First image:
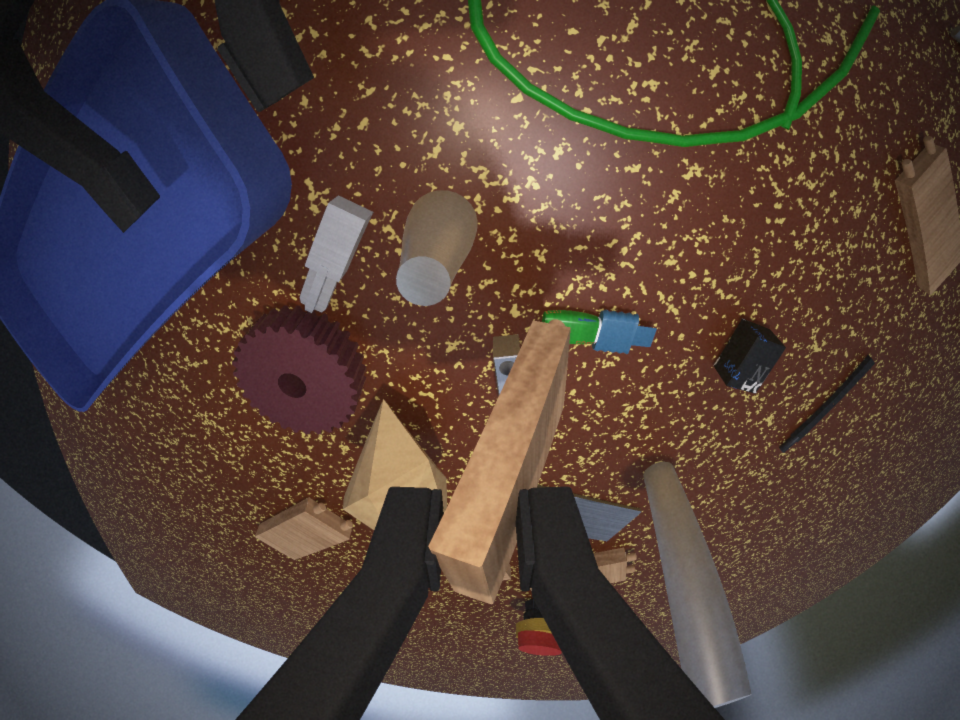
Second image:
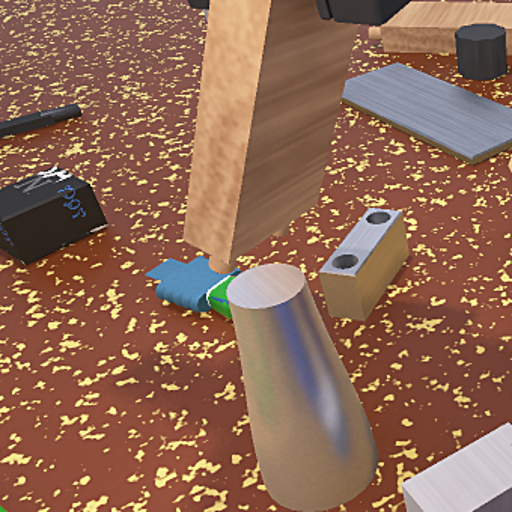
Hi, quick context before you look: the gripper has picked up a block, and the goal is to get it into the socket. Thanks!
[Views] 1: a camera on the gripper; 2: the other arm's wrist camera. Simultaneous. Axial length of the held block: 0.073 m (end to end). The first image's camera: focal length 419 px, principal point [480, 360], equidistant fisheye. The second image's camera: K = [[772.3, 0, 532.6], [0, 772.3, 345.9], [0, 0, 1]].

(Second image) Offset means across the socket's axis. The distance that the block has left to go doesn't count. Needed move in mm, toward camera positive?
-9.1 mm
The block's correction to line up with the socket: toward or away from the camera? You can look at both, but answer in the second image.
Away
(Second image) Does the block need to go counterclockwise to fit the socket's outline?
Yes
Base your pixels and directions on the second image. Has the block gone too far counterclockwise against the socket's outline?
No
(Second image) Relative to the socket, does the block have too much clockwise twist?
Yes.
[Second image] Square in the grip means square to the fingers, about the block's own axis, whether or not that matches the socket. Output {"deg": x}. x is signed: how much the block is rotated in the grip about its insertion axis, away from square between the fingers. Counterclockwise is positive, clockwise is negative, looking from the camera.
{"deg": 5}
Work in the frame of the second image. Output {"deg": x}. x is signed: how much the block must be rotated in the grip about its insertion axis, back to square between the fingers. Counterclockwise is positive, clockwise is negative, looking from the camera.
{"deg": -5}
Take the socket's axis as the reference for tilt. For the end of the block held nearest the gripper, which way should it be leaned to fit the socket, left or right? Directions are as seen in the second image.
left
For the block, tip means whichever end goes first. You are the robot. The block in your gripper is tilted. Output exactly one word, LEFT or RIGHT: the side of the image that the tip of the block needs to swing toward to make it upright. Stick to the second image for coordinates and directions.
RIGHT
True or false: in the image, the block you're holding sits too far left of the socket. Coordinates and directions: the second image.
True
